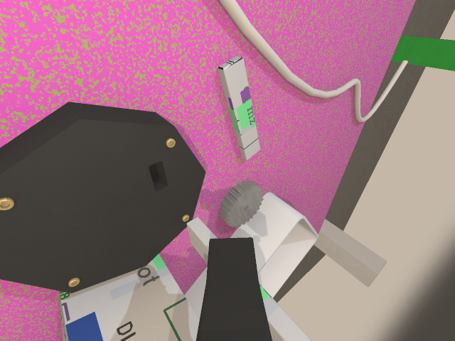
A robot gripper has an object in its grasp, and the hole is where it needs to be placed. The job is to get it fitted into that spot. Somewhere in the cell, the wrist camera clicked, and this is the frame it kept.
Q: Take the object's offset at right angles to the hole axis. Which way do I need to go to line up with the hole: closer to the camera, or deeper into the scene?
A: Closer to the camera.
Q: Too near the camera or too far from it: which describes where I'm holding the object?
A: Too far from it.
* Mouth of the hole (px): [158, 176]
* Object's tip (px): [193, 229]
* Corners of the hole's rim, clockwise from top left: [148, 166], [162, 160], [168, 186], [155, 192]
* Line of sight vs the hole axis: 40.2 degrees
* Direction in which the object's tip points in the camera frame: [-0.63, -0.43, 0.65]
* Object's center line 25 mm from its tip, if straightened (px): [225, 268]
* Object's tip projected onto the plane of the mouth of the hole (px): [168, 199]
